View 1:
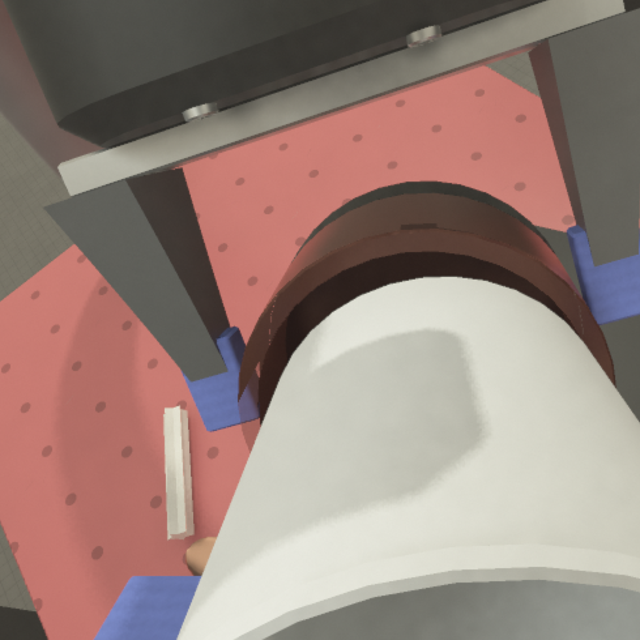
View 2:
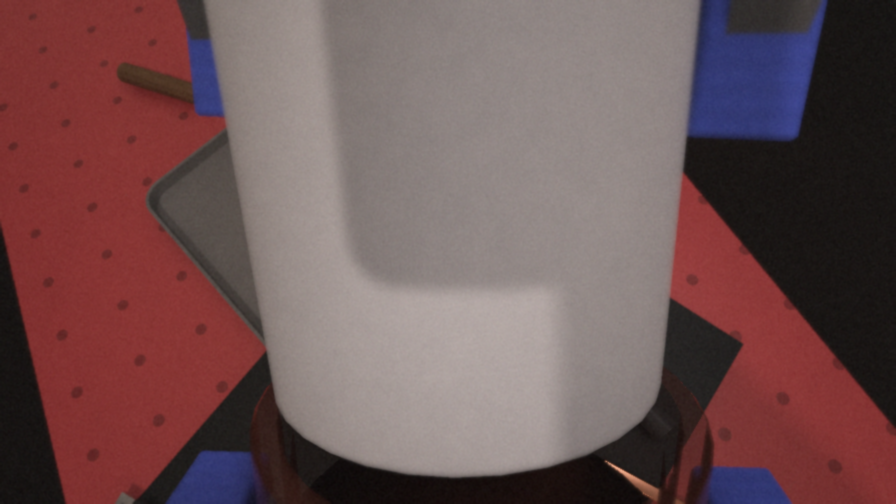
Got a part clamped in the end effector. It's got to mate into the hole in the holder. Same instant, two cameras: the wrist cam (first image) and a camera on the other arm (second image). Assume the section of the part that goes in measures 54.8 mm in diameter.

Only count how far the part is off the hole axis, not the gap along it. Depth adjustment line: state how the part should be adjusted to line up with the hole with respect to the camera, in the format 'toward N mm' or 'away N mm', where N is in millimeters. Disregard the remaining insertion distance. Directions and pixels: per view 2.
toward 1.9 mm
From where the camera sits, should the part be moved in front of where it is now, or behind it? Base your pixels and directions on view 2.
in front
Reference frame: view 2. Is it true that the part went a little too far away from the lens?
Yes
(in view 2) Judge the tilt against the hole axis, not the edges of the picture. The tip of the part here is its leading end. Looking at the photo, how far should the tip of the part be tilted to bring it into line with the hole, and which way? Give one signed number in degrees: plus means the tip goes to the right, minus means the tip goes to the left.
-2°
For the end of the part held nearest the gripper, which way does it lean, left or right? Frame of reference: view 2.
left
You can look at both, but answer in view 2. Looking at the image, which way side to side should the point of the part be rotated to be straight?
Left
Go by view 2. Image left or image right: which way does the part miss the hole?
Image left
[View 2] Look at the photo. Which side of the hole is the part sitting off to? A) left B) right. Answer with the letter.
A
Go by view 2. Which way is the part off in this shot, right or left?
It's off to the left.
